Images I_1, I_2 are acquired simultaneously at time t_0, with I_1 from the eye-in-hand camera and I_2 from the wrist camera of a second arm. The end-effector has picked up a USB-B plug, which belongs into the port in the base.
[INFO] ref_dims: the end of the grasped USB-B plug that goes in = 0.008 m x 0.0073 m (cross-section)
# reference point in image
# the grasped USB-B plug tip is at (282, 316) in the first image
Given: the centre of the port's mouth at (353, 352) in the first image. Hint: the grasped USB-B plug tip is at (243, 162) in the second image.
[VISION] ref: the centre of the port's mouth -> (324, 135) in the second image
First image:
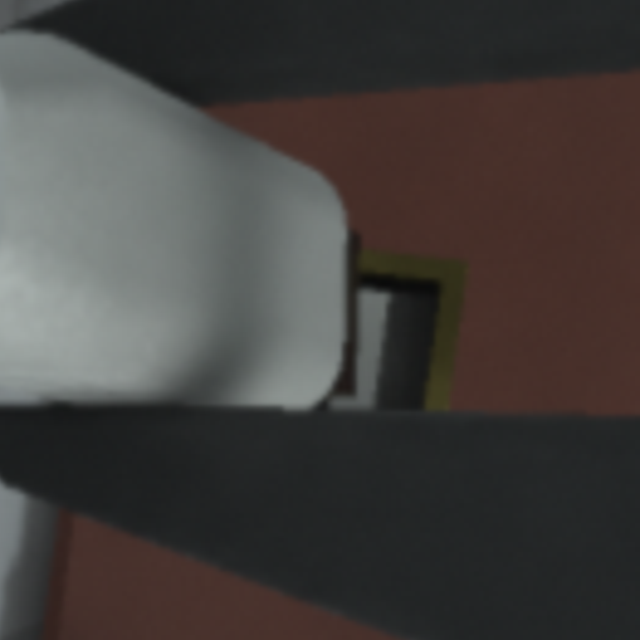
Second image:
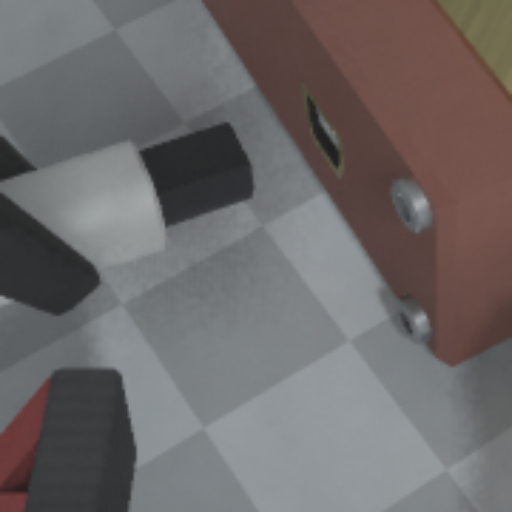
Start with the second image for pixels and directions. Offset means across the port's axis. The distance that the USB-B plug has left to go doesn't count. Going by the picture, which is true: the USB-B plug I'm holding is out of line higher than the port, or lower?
higher
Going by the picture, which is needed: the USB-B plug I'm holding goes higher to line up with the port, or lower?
lower
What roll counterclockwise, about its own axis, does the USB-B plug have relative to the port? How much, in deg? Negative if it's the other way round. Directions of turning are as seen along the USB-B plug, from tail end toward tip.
8
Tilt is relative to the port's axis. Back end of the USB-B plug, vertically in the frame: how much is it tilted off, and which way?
6°, up
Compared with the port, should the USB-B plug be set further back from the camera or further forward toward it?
Further forward
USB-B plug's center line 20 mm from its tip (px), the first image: (161, 272)
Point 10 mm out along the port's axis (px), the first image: (293, 352)
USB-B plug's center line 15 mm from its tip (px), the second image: (126, 201)
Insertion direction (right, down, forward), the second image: [0.87, -0.40, 0.28]
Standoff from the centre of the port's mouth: 10.5 mm
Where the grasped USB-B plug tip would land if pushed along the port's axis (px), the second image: (318, 128)
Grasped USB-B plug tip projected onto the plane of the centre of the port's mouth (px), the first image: (345, 317)
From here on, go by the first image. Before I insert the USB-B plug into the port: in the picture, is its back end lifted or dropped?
Lifted
